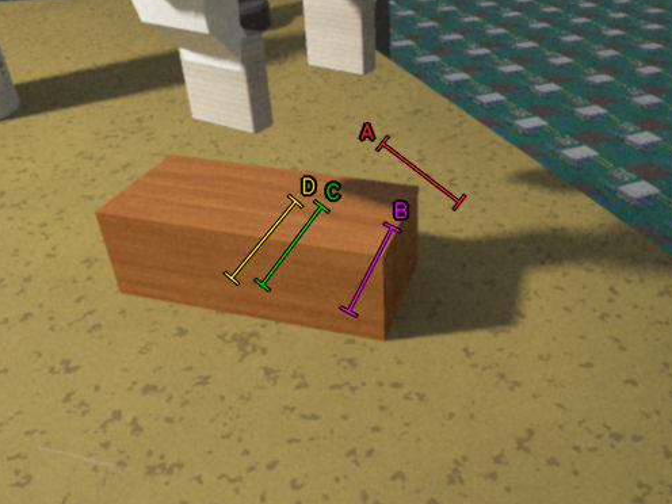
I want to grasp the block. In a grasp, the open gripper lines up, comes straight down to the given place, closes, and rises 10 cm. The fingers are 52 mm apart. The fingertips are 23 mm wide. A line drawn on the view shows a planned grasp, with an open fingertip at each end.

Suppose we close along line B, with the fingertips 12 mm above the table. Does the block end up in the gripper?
Yes
